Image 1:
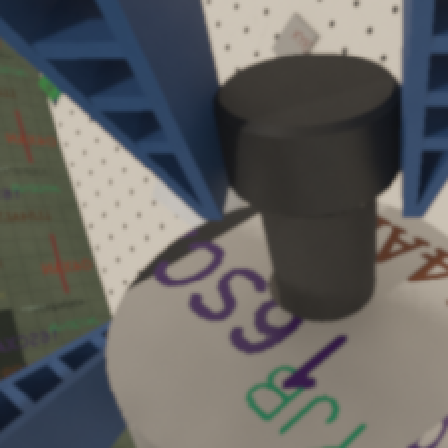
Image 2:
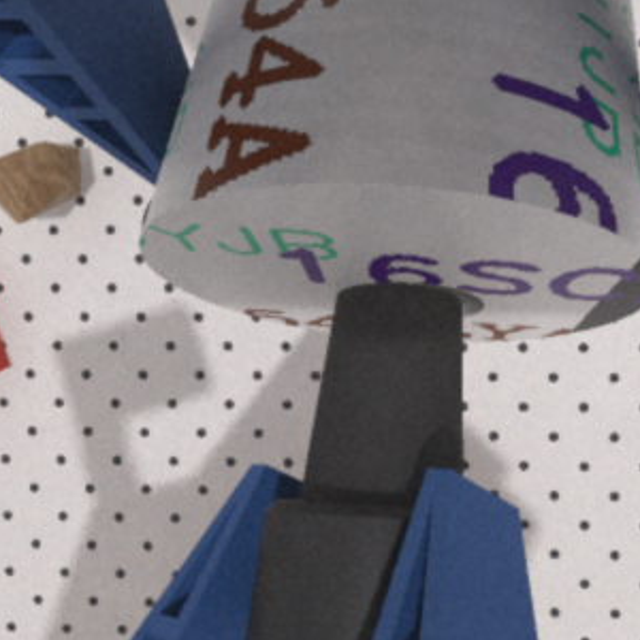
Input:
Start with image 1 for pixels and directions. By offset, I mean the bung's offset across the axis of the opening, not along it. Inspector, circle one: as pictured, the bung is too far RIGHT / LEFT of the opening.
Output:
Right
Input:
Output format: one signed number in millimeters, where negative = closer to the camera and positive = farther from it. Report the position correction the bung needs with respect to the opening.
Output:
2.0
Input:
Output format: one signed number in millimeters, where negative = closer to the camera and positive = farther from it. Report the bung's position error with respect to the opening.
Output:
-2.0
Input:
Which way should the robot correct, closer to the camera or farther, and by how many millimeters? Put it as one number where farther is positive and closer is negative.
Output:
+2.0 mm
